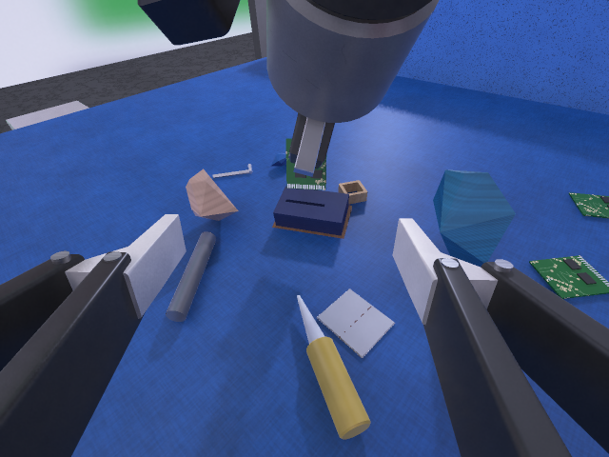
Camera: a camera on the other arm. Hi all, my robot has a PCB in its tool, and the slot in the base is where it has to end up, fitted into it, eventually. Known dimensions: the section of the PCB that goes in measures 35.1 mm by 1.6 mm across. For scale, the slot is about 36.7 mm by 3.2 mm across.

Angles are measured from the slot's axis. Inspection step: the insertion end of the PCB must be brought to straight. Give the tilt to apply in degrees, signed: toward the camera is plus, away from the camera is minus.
-31°
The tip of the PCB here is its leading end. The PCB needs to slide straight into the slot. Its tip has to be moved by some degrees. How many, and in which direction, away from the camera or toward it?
31 degrees, away from the camera.
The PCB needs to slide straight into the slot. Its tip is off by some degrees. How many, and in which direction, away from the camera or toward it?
31 degrees, toward the camera.
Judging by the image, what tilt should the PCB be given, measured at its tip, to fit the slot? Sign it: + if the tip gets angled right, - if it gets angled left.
6°
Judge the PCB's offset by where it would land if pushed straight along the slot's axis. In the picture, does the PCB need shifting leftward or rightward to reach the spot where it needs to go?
It needs shifting leftward.
